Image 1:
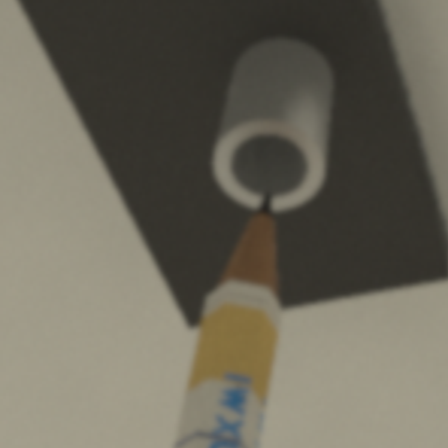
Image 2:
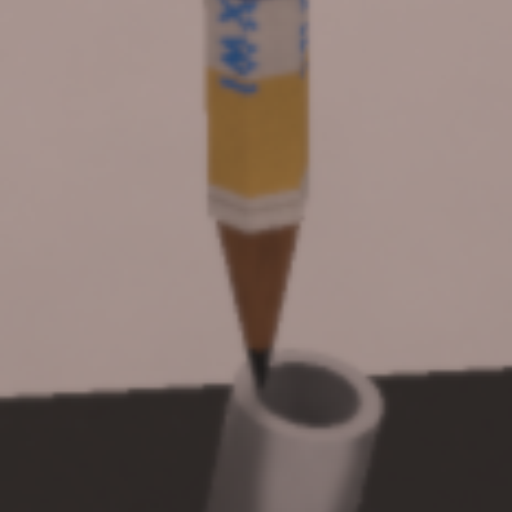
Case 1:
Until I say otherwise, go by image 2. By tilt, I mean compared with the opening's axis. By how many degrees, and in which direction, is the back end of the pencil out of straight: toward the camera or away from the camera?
2°, away from the camera

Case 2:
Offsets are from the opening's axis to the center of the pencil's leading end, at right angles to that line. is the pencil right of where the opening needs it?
no

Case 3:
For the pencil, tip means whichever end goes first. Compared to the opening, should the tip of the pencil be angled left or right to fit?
Left.
